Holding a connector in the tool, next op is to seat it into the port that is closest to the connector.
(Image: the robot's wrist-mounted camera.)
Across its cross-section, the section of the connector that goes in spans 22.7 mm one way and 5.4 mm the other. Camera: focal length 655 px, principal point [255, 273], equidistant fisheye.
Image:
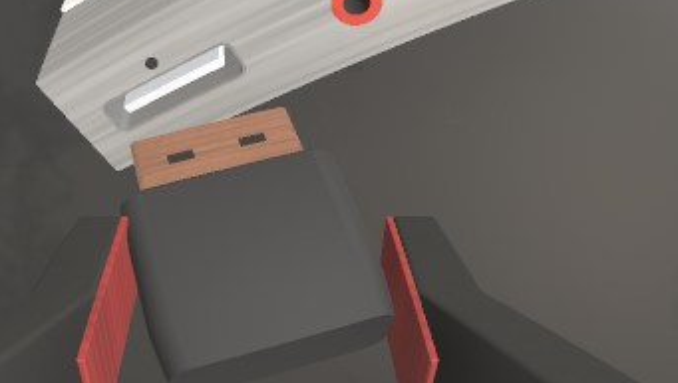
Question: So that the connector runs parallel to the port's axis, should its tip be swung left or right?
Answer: Right
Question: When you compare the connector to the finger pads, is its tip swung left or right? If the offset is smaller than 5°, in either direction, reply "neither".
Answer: Left
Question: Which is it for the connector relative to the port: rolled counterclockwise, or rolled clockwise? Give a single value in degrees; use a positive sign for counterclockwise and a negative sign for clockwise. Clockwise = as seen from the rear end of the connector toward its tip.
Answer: -26
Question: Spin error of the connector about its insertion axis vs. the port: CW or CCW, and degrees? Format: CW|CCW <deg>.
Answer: CW 26
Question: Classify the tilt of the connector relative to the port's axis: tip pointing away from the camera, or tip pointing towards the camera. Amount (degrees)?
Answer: Towards, 9°
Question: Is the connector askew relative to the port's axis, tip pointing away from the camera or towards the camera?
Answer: Towards
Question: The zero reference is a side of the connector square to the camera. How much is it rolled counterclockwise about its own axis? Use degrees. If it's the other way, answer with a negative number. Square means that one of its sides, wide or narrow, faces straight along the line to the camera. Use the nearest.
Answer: -8
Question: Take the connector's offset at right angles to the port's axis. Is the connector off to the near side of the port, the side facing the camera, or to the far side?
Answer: near
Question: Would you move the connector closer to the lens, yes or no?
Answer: No
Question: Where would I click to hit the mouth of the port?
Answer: [172, 88]
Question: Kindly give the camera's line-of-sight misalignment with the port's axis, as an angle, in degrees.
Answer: 35°
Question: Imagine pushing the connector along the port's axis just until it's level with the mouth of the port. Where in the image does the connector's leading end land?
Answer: [210, 82]
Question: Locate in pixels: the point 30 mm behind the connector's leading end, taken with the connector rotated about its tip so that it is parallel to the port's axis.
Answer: [207, 304]
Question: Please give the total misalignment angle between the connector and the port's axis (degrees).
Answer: 18°
